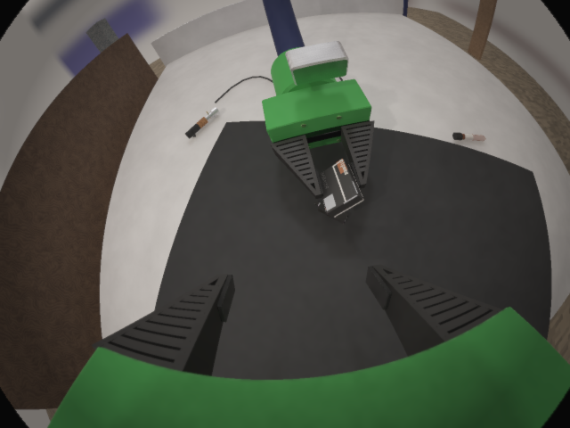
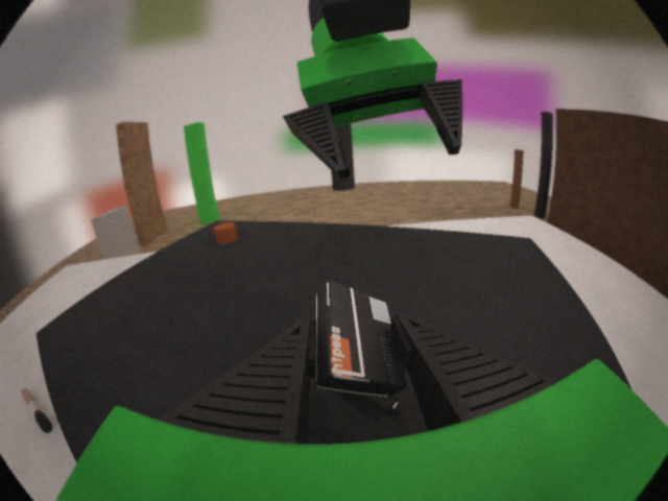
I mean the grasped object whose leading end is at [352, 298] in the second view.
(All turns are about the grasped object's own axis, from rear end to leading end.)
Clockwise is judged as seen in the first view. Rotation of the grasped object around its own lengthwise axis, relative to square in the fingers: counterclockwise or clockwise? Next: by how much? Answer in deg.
counterclockwise, 30°
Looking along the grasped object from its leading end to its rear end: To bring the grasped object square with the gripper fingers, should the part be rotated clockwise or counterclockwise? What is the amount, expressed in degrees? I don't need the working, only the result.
clockwise, 30°
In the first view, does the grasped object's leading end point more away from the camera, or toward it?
toward
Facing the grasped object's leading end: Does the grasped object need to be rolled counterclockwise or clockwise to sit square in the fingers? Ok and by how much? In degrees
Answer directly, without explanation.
clockwise, 30°
